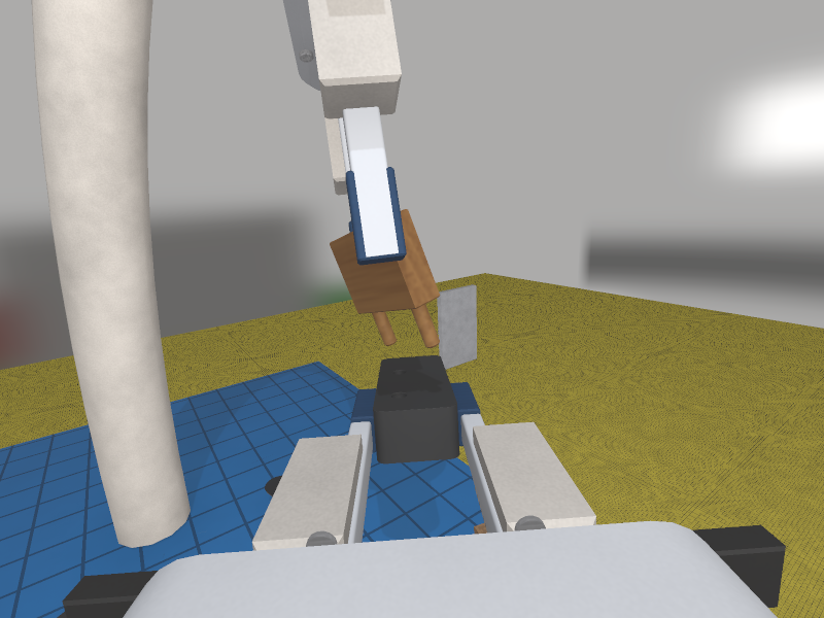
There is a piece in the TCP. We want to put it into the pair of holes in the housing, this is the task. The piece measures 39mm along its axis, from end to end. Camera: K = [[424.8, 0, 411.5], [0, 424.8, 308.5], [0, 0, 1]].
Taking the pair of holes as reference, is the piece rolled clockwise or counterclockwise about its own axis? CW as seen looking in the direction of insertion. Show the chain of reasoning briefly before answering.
Across its leading end, its midline runs from (405, 347) to (415, 341)
Matched to the pair of holes, that would run from (404, 347) to (417, 342)
So it's rolled about 33° counterclockwise
Answer: counterclockwise

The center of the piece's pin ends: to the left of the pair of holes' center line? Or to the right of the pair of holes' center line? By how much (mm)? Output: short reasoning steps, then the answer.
Leading end at (410, 344), pair of holes at (399, 382)
Gap along the axis ≈ 15.3 mm
Pushed straight in, it lands at (413, 391)
Its miss has a component of 14.1 px right
Scale that way ≈ 3.0 px/mm
Offset = 14.1 / 3.0 = 4.7 mm
Answer: 4.7 mm right

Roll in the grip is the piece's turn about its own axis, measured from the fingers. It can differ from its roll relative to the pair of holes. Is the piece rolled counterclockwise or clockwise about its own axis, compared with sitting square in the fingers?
counterclockwise

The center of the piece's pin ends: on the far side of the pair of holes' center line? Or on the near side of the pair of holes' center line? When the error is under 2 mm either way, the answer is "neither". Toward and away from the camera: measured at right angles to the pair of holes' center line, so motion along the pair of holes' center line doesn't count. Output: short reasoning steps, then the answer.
Leading end at (410, 344), pair of holes at (399, 382)
Gap along the axis ≈ 15.3 mm
Pushed straight in, it lands at (413, 391)
Its miss has a component of 9.6 px to the near side
Scale that way ≈ 0.98 px/mm
Offset = 9.6 / 0.98 = 9.8 mm
Answer: near side

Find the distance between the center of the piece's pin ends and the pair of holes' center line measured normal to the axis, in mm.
10.9
